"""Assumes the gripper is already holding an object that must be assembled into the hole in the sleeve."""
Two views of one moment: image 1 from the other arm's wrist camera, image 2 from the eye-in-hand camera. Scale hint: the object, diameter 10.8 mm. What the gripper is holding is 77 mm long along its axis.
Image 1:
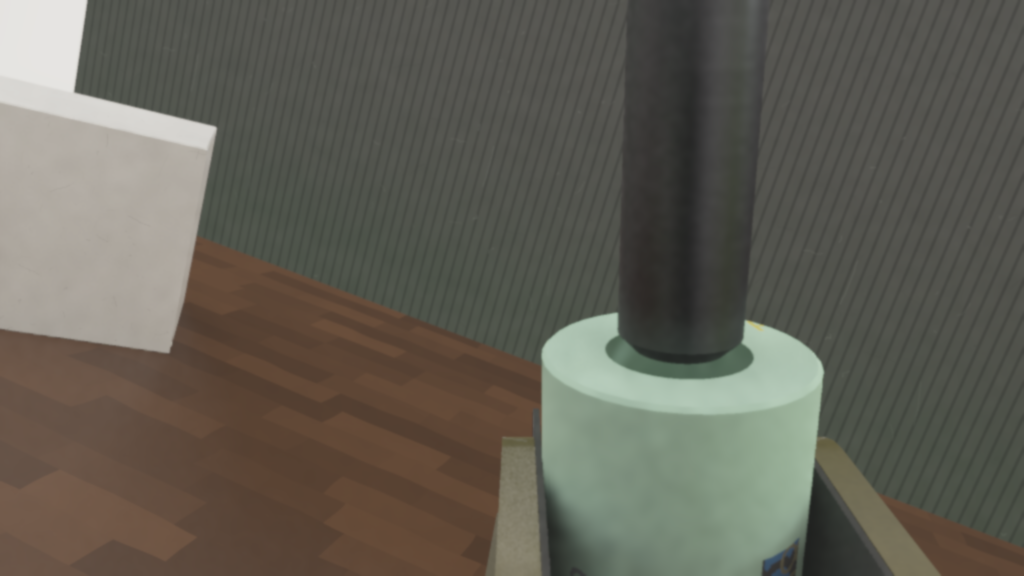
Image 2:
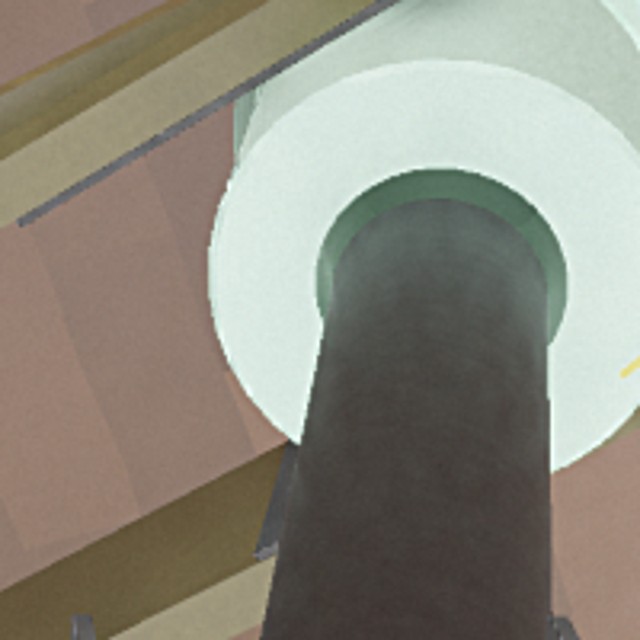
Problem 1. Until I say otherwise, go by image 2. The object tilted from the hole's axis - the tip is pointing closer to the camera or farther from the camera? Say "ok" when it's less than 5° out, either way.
ok
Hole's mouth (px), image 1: [678, 351]
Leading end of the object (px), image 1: [678, 347]
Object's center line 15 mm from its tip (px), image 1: [687, 177]
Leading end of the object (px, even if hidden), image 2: [439, 288]
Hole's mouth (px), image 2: [440, 285]
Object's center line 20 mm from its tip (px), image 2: [424, 447]
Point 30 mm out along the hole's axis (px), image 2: [413, 542]
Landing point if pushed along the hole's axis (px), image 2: [439, 286]
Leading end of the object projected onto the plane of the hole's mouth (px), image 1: [678, 351]
